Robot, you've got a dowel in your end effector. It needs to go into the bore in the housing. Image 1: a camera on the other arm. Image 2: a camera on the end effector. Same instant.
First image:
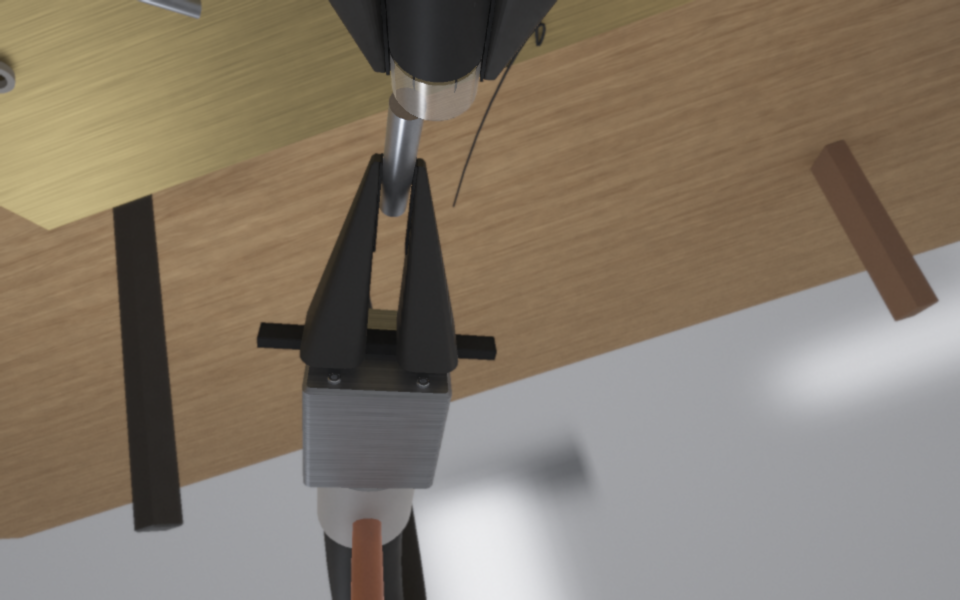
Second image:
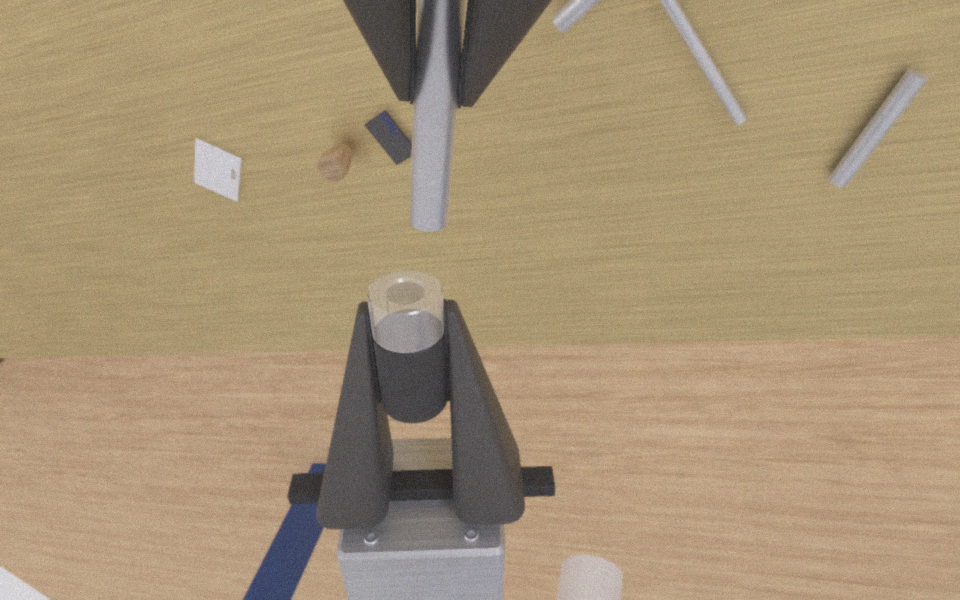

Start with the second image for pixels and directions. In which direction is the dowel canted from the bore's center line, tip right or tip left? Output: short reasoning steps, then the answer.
Tip at (428, 221)
50 mm back along its center line: (440, 22)
If it were straight, that would be at (416, 21)
The difference has a component of 23.8 px right
At about 4.56 px/mm, that's 23.8 / 4.56 = 5.2 mm
Its back end leans asin(5.2 / 50) = 6° that way, so its tip points left
Answer: Left
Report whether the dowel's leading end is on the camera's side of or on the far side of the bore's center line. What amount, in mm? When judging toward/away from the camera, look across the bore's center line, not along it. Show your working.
The second image: tip at (428, 221), bore at (405, 290)
The first image: tip at (407, 103), bore at (434, 84)
Let g be the gap along the axis, d the offset away from the second image's camera, and s the offset to the right in the second image
s ≈ 7.7 mm
In the second image it looks 18.0 mm out along the axis: 0.81 g + 0.59 d - 0.02 s = 18.0
In the first image it looks 5.4 mm out along the axis: 0.6 g - 0.8 d - 0.07 s = 5.4
Solving: g = 18.0 mm, d = 6.1 mm
Answer: Far side, 6.1 mm
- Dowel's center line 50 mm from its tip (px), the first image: (395, 187)
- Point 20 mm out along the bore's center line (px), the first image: (433, 130)
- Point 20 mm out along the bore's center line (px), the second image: (399, 228)
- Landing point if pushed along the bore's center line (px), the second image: (431, 276)
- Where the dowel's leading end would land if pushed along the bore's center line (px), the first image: (406, 59)
